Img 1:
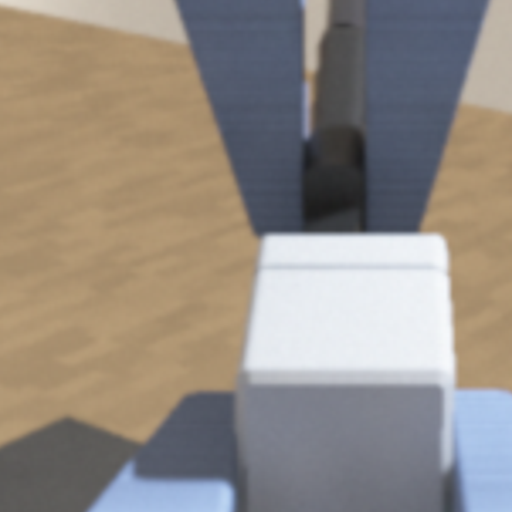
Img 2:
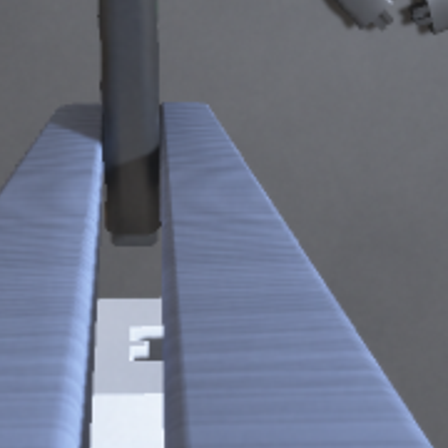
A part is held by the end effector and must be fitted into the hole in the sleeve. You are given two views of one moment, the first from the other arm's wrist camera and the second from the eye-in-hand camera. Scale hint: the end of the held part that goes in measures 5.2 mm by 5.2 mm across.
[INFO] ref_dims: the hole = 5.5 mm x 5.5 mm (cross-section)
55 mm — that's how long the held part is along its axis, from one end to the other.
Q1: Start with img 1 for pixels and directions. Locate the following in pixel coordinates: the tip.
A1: [332, 251]
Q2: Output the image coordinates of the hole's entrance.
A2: [351, 319]
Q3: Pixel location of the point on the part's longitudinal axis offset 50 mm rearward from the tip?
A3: [345, 49]
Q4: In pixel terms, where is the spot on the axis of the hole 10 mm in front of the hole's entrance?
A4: [353, 268]
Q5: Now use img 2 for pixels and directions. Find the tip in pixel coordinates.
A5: [134, 234]
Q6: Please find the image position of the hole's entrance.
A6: [156, 343]
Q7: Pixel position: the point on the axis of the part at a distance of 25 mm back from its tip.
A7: [129, 35]
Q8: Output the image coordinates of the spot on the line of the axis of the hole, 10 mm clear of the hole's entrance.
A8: [154, 265]
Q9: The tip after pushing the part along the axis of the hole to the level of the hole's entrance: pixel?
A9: [137, 343]
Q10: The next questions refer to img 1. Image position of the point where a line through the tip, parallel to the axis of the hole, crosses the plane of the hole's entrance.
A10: [327, 320]
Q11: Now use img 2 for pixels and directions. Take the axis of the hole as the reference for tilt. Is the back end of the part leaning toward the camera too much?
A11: Yes
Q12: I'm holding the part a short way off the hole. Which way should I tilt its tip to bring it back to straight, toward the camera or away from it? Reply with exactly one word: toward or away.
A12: toward
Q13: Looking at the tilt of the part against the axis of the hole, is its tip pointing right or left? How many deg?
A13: 0.0°
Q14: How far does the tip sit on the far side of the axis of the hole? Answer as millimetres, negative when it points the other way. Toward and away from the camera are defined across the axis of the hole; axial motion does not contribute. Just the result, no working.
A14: +0.1
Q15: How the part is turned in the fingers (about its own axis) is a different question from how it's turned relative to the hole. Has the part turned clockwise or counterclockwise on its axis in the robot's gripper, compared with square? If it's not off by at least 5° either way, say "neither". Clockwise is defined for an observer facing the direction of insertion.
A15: neither
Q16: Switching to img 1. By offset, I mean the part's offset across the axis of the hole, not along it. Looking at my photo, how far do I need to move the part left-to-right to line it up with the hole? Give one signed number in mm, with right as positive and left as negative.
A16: +2.2 mm
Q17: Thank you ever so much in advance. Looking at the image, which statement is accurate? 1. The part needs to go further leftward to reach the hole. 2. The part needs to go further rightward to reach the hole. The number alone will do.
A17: 2
